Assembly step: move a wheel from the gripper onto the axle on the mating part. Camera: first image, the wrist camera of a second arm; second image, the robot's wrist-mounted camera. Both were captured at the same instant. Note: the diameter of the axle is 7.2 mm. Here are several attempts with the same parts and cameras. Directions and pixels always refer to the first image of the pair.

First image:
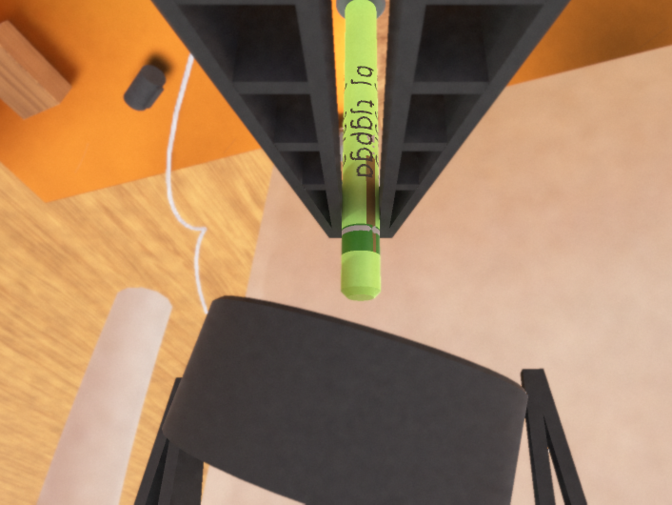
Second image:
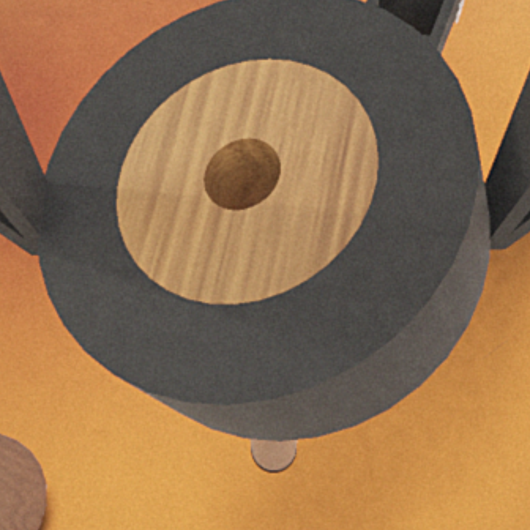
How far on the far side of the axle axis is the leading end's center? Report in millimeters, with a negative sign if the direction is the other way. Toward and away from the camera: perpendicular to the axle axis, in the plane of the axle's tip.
-5

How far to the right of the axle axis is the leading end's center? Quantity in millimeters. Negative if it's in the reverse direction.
1

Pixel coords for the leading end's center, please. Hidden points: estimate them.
(366, 347)

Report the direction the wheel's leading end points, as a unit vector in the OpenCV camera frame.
[0.28, -0.90, 0.34]

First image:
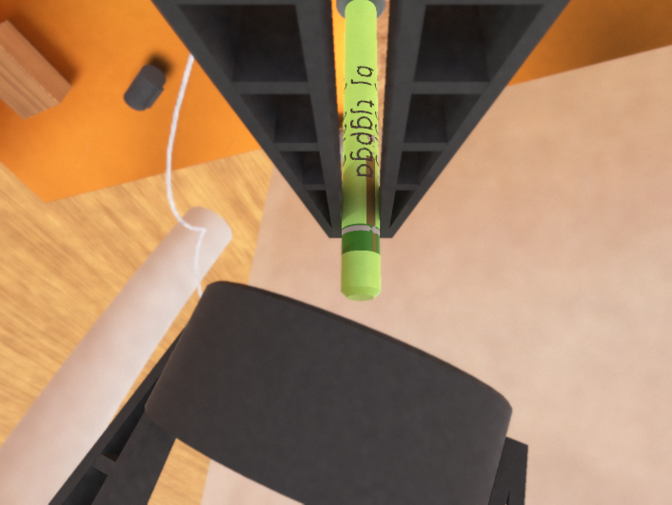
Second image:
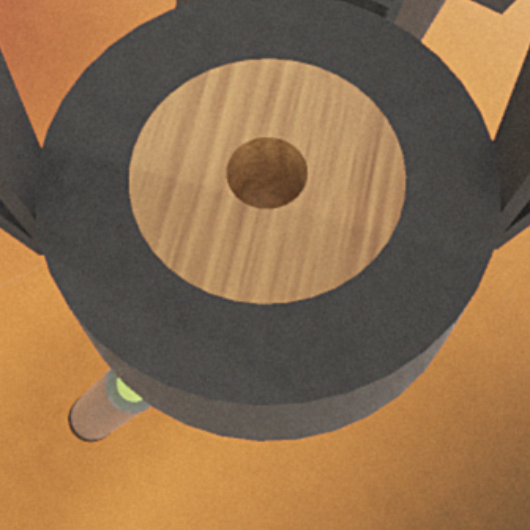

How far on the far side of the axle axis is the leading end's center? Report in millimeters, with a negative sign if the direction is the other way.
-5

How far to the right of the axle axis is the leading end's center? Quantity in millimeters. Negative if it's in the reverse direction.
-1

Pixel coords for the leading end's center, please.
(355, 346)

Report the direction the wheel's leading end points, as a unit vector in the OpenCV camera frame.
[0.37, -0.86, 0.35]

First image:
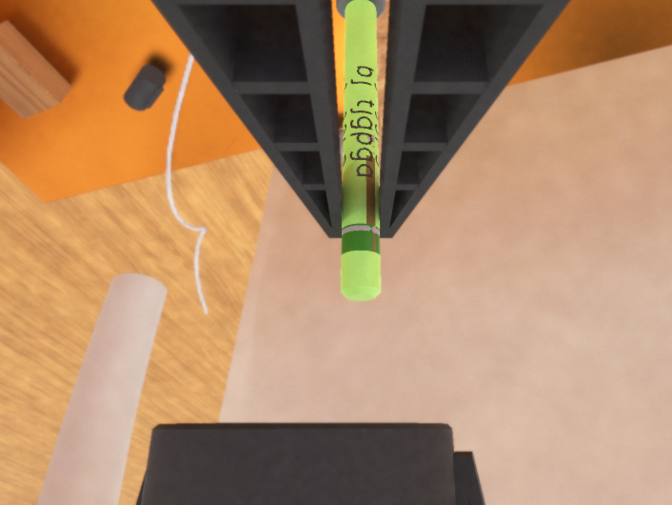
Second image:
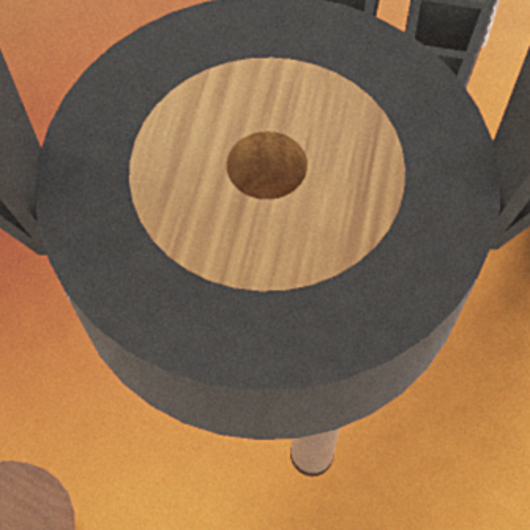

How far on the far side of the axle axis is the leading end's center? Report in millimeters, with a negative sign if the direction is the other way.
9

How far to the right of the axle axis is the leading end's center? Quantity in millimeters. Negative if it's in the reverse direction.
-9

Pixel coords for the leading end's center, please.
(306, 424)

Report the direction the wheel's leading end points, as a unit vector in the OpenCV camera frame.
[0.00, -0.92, 0.40]
